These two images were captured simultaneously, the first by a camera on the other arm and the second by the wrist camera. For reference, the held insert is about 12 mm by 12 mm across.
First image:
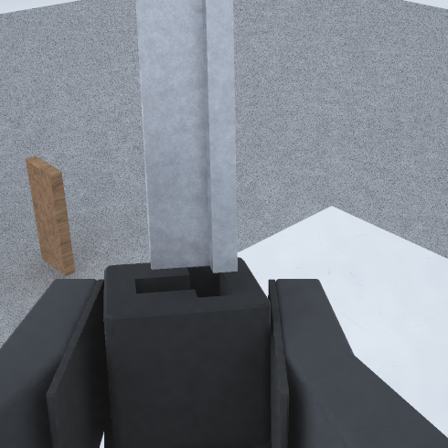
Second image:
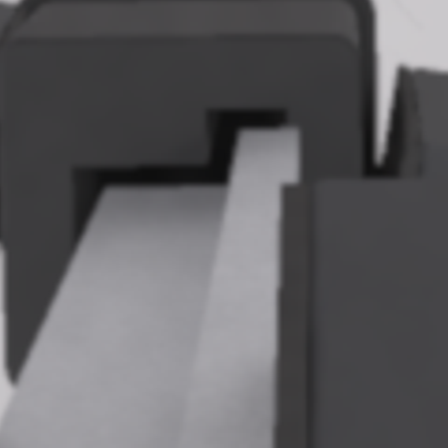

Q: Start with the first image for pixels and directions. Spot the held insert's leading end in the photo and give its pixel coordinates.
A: [191, 261]
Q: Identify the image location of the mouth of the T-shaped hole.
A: [181, 282]
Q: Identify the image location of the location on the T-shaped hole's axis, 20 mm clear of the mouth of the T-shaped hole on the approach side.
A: [175, 150]
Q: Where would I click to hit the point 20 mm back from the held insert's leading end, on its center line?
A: [186, 126]
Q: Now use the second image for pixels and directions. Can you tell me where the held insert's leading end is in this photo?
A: [203, 226]
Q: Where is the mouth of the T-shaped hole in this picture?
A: [180, 216]
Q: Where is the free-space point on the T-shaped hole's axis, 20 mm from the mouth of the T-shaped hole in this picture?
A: [162, 279]
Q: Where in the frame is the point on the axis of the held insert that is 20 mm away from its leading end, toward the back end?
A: [187, 292]
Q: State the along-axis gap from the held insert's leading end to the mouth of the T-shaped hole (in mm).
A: 3.3
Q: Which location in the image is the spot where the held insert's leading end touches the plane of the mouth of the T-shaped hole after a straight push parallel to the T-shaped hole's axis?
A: [205, 217]
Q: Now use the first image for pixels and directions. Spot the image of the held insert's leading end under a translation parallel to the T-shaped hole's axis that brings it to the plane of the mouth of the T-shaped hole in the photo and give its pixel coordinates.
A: [191, 282]
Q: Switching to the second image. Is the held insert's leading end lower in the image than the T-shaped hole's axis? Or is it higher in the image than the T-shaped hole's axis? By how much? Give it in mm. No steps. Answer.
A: 0.1 mm lower
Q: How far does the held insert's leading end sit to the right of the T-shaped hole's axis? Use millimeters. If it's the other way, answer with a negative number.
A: 1.6
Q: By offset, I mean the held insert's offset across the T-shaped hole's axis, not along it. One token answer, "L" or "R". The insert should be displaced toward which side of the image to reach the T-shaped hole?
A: L
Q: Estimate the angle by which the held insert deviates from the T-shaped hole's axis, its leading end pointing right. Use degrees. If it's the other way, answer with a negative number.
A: 0
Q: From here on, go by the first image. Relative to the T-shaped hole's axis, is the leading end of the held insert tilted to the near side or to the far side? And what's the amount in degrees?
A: 0°
